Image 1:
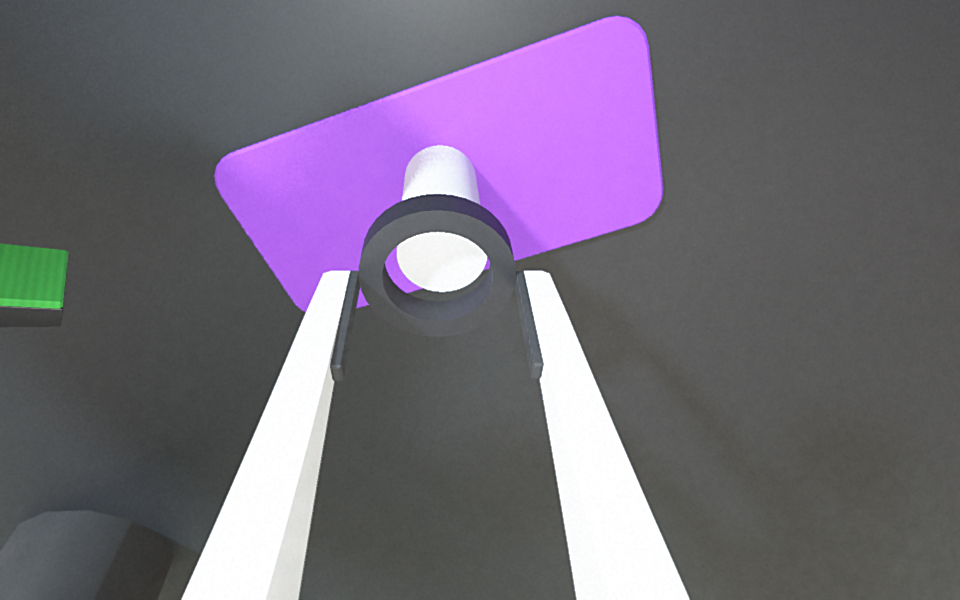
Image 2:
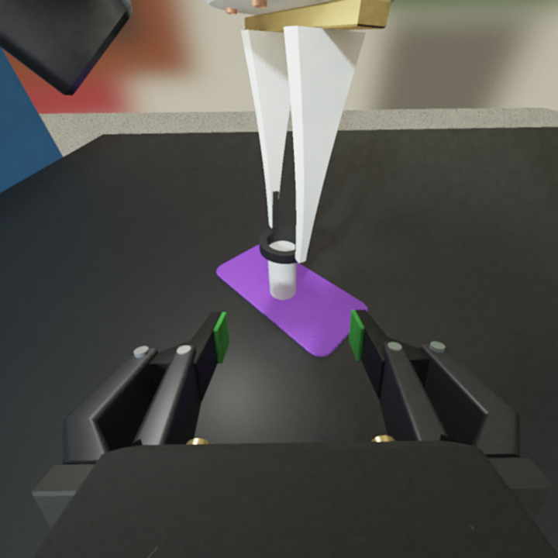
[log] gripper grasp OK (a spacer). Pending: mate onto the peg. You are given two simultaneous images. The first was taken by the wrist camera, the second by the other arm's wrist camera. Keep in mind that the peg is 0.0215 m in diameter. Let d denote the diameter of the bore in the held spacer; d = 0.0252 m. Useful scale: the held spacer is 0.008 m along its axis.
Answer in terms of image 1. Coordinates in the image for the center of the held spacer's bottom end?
(437, 260)
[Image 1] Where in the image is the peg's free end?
(442, 254)
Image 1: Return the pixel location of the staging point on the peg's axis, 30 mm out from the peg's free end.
(444, 337)
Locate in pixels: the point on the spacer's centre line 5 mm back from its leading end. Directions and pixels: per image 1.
(438, 273)
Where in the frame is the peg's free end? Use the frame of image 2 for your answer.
(282, 249)
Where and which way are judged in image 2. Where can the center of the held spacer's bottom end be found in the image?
(284, 249)
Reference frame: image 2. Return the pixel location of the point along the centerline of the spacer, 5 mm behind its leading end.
(284, 243)
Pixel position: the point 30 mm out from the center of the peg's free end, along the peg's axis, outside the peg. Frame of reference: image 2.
(281, 212)
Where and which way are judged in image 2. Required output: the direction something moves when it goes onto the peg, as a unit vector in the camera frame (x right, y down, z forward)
[0.00, 0.74, 0.68]
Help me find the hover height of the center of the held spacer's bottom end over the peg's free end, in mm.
0.9 mm
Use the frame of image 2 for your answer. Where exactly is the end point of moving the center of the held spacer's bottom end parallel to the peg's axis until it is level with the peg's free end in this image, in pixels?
(284, 250)
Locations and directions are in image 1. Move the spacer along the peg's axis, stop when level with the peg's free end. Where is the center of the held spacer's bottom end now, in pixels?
(437, 258)
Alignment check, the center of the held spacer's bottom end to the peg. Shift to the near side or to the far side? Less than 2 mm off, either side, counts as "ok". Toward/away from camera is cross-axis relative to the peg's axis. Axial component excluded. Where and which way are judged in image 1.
ok
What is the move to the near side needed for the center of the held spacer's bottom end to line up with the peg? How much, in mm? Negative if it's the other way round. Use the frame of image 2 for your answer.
-0.5
